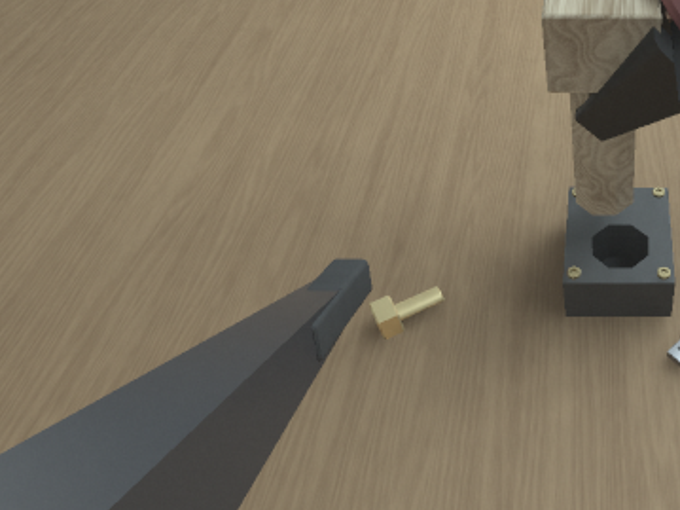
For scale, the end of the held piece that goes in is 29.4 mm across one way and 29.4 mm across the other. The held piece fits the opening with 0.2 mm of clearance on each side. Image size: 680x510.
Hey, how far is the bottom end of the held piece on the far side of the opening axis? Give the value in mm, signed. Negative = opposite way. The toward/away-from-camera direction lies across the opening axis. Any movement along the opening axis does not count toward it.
17.9
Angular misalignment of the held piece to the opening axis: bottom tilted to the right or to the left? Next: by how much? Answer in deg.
0.0°
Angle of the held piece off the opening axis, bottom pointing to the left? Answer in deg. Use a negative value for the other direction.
0.0
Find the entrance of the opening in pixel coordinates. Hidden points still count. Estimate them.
(620,245)
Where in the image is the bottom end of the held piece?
(604,194)
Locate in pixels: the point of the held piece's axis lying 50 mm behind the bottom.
(603,117)
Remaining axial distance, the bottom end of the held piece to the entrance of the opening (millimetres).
19.8 mm
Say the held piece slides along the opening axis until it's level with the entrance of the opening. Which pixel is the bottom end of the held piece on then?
(604,220)
